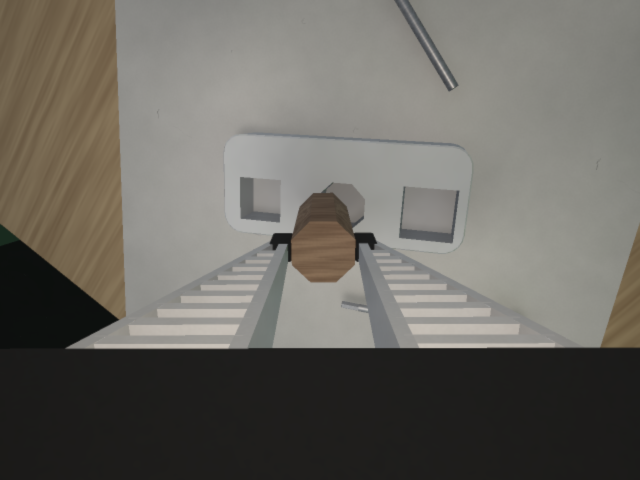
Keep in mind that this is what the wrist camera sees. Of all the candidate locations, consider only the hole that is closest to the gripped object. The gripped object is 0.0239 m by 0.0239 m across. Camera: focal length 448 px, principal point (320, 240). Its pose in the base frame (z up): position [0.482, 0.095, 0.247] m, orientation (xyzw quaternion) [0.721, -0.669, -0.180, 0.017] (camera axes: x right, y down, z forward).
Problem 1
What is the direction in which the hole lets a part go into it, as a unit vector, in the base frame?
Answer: [0.00, 0.00, -1.00]
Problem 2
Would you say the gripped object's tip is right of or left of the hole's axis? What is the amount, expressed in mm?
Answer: 7 mm left
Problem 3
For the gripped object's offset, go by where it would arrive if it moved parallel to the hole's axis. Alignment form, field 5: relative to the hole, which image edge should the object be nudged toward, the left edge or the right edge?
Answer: Right edge
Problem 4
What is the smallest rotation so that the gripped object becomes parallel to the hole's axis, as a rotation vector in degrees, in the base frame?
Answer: [-13, -1, 0]
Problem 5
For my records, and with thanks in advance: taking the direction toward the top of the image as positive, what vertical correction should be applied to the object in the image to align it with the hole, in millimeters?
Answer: +3 mm
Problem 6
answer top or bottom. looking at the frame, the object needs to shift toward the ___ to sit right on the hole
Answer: top
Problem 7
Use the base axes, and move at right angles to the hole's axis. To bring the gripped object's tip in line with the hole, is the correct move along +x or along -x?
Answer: +x
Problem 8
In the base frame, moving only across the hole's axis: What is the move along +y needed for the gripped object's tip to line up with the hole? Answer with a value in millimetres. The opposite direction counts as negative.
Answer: -7
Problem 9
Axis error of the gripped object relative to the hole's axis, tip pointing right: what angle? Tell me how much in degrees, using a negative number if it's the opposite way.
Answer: -13
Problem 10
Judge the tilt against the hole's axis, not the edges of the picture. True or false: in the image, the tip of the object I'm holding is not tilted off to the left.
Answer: False
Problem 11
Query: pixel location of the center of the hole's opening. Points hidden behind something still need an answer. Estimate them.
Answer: (340, 207)
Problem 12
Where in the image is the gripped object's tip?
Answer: (323, 216)
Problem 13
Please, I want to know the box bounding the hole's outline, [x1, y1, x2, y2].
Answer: [317, 182, 364, 230]
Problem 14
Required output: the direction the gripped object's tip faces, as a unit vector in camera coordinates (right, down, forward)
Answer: [0.01, -0.27, 0.96]
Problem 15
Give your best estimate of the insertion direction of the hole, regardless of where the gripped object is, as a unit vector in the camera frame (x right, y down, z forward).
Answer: [0.24, -0.27, 0.93]
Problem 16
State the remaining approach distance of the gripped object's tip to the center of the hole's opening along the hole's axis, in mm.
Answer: 9 mm
